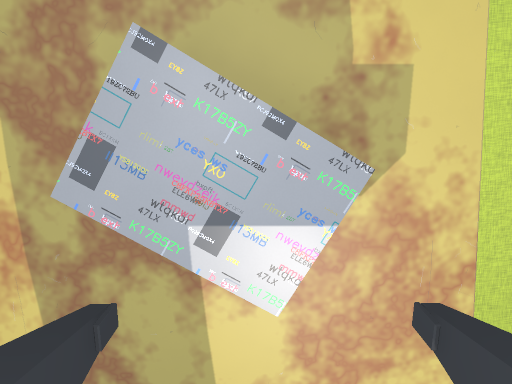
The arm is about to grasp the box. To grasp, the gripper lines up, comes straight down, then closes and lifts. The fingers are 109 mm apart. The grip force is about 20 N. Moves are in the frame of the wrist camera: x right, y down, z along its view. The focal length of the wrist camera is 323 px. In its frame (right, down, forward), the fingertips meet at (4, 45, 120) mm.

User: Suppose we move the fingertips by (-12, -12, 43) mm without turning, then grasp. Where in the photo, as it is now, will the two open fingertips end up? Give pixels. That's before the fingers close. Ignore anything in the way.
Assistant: (131, 257) and (348, 257)

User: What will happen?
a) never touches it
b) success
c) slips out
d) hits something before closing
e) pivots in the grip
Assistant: c
